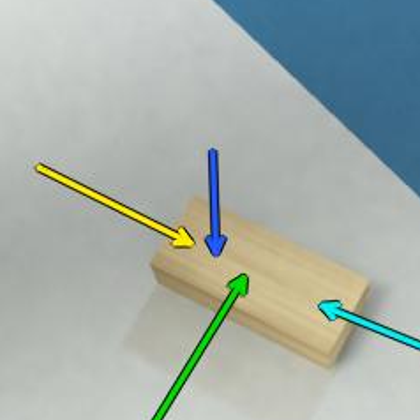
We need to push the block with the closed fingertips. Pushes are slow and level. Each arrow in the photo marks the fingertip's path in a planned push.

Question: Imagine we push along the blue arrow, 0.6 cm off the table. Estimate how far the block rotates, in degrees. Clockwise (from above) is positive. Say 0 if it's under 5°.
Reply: -28
